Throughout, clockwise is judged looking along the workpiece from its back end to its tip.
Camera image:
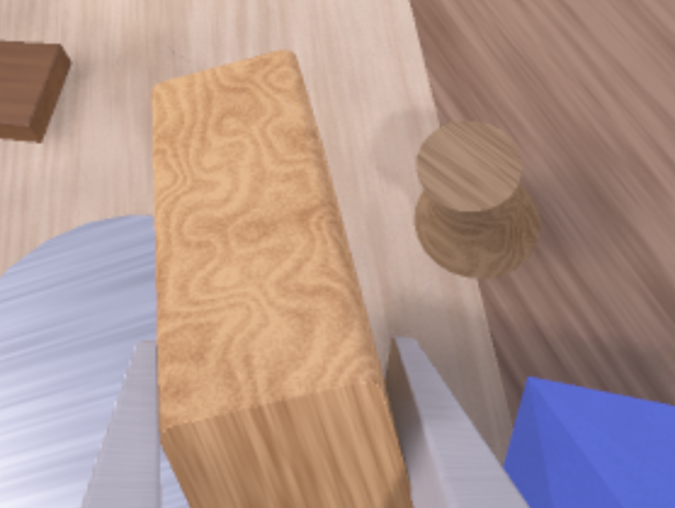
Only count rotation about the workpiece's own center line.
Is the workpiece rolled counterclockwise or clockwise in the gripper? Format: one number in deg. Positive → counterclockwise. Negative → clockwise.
18
